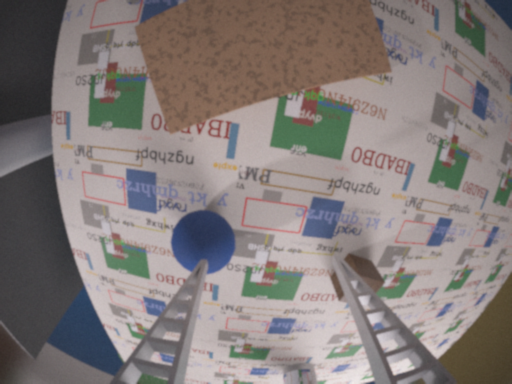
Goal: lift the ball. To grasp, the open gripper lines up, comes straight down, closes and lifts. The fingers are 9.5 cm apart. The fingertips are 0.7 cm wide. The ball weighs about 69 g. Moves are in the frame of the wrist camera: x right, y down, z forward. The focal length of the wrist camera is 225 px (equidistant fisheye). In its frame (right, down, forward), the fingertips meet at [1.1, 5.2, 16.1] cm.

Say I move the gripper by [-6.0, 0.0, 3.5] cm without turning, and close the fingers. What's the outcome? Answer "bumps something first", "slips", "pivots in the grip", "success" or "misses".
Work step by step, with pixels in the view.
Open fingertips: [154, 247] and [254, 249]
Their height above the table: 3.8 cm
Way in: clear.
The fingers overlap it by 2.2 cm from their tips.
Width at the pads: 5.7 cm
Once gripped, the pads press on it about 10° from head-on.
Weight: about 69 g
Center of mass: [203, 242], 0.3 cm horizontally from the middle of where it's gripped
The pads can hold that.
Answer: success

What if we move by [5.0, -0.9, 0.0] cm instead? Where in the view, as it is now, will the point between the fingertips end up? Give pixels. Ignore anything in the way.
[336, 249]

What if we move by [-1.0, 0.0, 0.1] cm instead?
[257, 262]

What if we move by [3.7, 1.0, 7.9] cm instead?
[299, 248]
